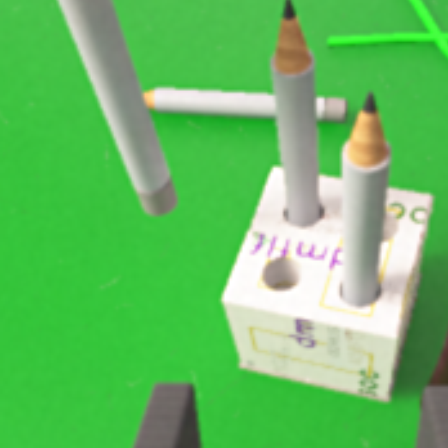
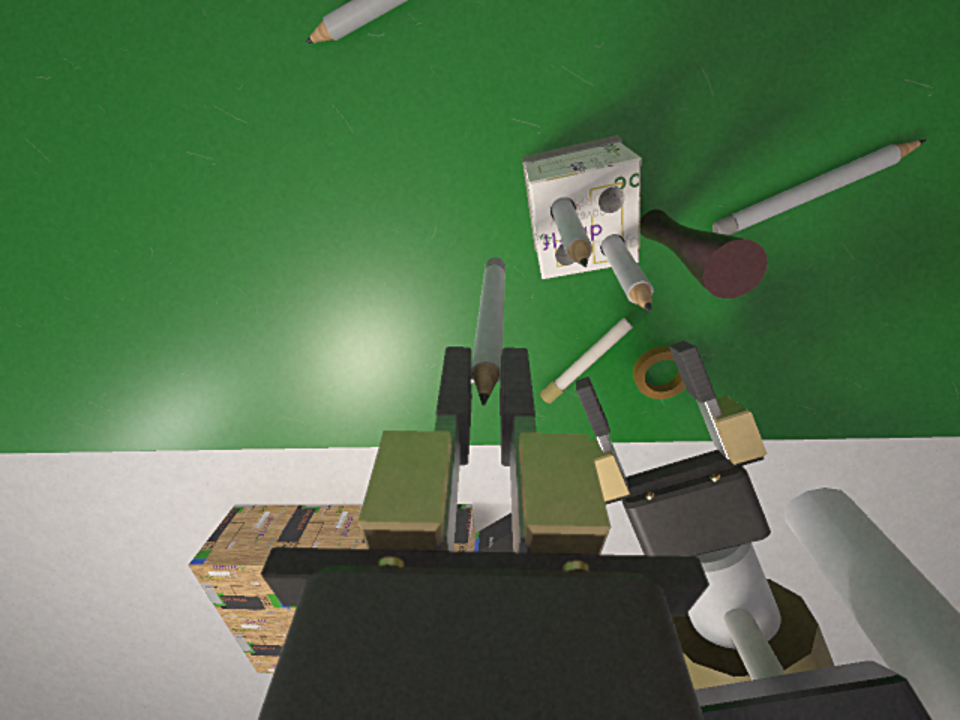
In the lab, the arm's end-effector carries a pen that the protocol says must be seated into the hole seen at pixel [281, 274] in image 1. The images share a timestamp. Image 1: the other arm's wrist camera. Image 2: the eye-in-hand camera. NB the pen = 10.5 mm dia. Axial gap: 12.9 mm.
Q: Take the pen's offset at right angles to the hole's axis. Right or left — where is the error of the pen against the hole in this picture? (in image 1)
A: Left

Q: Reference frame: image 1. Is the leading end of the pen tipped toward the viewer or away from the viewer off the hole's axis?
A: toward

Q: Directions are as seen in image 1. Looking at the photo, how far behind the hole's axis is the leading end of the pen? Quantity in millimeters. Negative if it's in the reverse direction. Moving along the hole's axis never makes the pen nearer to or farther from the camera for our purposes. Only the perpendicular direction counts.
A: 24.8
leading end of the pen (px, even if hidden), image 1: (161, 204)
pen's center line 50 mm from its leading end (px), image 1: (101, 43)
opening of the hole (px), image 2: (567, 254)
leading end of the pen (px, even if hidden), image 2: (495, 266)
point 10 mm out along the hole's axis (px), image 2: (569, 262)
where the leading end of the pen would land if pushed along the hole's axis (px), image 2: (495, 256)
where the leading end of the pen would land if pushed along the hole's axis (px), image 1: (171, 233)

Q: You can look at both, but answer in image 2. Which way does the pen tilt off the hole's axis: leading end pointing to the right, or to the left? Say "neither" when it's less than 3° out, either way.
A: neither
